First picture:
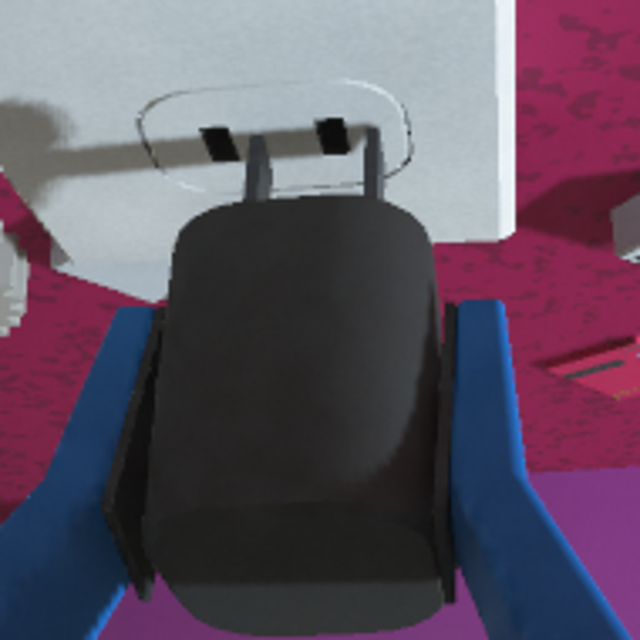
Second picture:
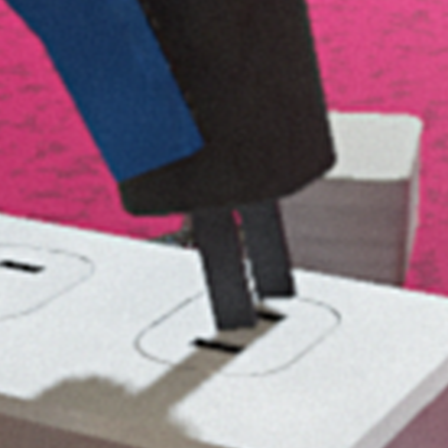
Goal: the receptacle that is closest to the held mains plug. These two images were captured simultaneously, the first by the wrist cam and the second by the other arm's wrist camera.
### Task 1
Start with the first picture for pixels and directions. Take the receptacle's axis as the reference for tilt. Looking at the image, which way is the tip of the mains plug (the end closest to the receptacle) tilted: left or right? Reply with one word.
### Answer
right

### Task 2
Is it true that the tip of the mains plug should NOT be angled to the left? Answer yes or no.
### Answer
no

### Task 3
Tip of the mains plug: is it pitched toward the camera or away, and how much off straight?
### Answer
Away, 13°

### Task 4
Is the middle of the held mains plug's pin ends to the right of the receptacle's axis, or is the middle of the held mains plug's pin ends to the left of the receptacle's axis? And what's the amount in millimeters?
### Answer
right, 5 mm

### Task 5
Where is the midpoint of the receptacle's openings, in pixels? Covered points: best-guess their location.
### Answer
(276, 140)

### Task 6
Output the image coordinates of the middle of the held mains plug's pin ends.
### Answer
(318, 147)

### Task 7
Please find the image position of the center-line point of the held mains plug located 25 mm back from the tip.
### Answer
(308, 335)

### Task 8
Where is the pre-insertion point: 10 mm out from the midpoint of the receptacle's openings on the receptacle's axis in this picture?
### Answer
(273, 222)

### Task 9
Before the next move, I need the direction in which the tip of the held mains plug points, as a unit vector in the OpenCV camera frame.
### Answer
[-0.07, -0.85, 0.53]

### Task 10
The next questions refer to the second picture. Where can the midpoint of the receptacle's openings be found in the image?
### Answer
(238, 330)

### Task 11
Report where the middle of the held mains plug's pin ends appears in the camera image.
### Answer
(257, 314)

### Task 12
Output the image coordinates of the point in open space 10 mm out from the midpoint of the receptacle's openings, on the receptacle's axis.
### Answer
(238, 263)

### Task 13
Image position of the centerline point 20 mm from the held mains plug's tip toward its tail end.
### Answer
(229, 178)

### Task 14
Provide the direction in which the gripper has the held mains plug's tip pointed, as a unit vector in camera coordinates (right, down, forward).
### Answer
[0.22, 0.92, 0.31]

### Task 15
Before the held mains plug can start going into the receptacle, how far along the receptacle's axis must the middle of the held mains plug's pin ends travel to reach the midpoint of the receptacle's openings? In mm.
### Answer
1 mm

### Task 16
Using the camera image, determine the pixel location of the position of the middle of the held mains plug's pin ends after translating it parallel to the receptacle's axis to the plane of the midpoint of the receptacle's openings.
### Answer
(257, 319)

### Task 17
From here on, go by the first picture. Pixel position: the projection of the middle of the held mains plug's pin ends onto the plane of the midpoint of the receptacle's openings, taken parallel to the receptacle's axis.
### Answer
(318, 140)

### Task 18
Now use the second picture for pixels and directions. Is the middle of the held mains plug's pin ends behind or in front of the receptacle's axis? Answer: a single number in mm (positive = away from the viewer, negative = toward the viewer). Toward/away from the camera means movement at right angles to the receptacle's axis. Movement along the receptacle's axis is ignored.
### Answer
4

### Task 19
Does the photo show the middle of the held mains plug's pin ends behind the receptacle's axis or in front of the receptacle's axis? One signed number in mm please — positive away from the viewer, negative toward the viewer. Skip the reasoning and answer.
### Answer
4

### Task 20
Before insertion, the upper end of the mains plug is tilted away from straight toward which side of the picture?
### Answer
Left

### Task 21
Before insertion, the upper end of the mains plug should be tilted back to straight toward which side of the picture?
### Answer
Right
